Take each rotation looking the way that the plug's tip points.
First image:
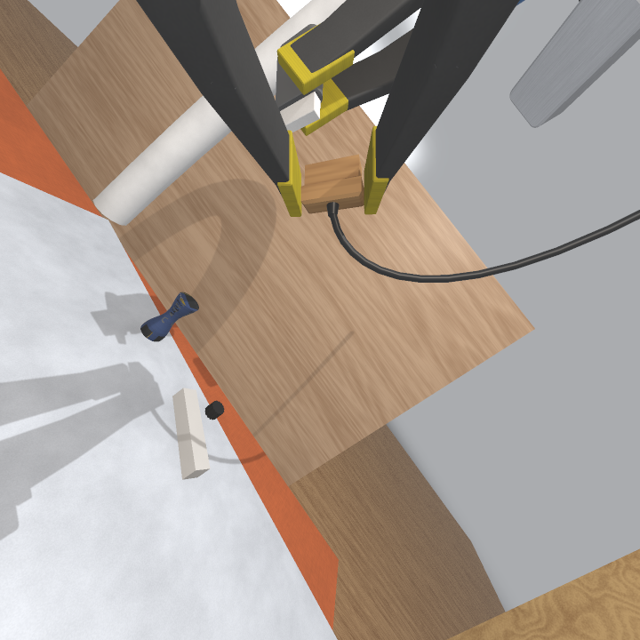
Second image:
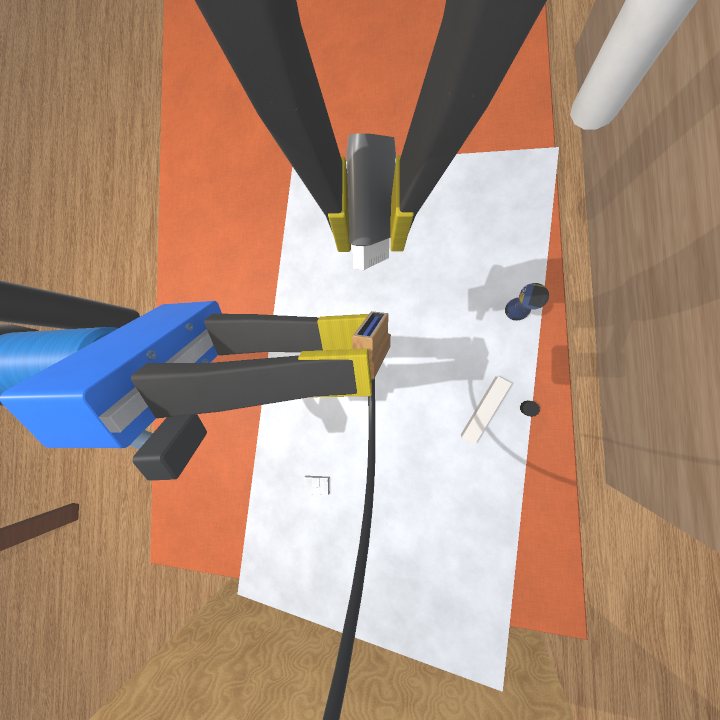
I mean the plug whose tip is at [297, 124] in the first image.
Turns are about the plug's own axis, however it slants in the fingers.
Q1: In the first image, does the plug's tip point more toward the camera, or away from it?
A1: Toward
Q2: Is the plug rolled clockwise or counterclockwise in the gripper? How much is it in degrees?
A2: Clockwise, 31 deg
